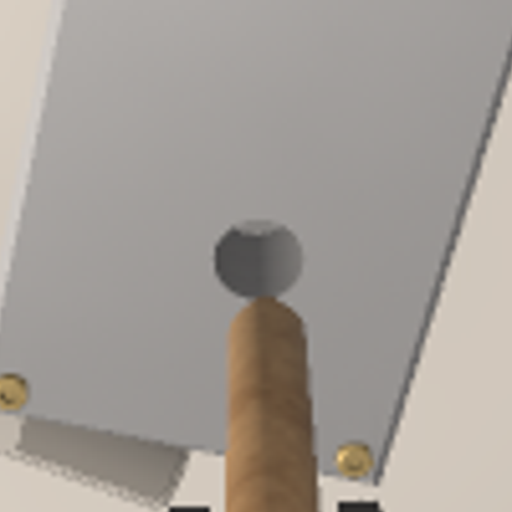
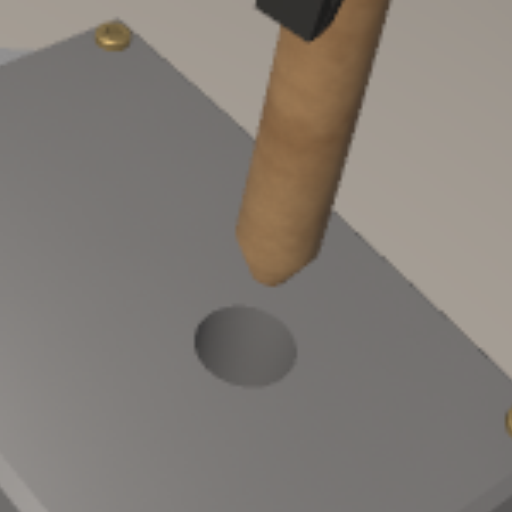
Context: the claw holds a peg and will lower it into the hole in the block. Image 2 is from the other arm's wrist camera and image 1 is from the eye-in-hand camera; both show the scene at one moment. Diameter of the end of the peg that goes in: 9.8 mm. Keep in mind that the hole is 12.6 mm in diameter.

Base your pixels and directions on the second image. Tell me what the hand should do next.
It's lined up and straight, so push it straight in.
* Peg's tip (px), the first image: (266, 310)
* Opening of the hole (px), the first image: (258, 260)
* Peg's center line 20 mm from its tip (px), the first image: (269, 403)
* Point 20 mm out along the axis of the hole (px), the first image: (260, 340)
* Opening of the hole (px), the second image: (245, 345)
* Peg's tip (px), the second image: (269, 271)
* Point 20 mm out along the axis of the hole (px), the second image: (275, 231)
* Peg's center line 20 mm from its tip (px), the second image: (302, 143)
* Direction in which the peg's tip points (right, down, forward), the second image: [-0.03, 0.63, 0.77]
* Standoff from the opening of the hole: 12.9 mm
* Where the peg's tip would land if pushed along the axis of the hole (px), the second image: (250, 342)
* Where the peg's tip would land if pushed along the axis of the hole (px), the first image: (264, 261)
